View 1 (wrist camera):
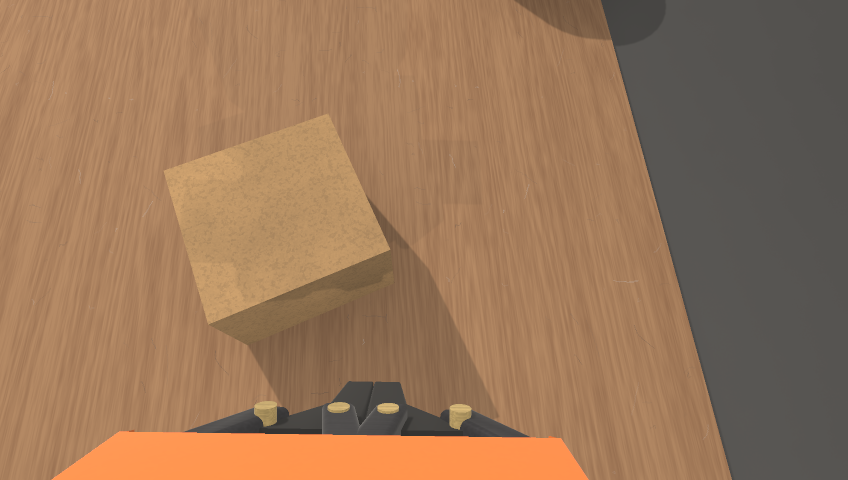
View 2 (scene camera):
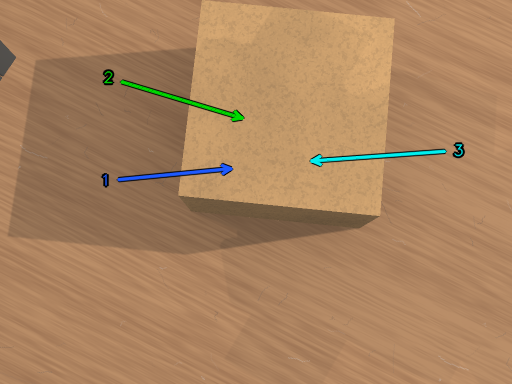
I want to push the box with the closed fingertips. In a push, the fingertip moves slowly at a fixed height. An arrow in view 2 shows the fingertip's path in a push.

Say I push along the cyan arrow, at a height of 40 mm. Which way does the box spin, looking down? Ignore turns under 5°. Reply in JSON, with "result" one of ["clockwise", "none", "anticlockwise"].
{"result": "clockwise"}
